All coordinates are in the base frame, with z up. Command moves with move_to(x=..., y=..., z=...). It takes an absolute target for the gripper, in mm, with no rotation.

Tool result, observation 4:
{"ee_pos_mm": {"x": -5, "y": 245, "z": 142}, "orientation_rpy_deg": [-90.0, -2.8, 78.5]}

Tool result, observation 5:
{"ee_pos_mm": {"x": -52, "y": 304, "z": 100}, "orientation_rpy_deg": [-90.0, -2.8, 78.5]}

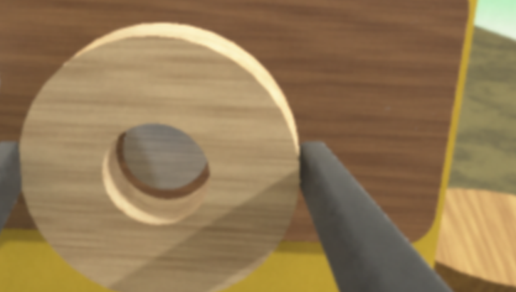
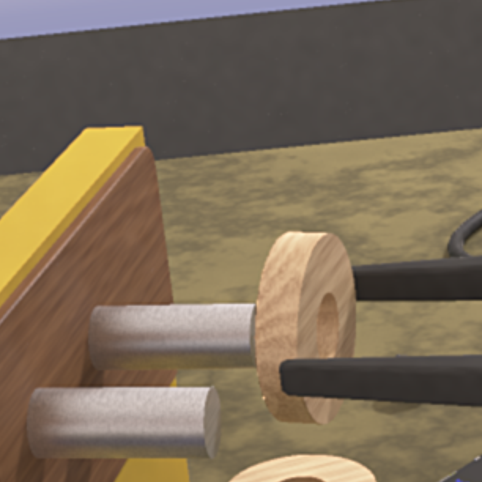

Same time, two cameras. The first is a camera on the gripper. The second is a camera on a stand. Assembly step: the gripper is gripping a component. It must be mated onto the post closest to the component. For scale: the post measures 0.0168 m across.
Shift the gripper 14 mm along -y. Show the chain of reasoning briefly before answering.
Now at {"x": -52, "y": 304, "z": 100}
Move by {"x": 0, "y": -14, "z": 0}
x: -52 + 0 = -52
y: 304 - 14 = 290
z: 100 + 0 = 100
=> move_to(x=-52, y=290, z=100)
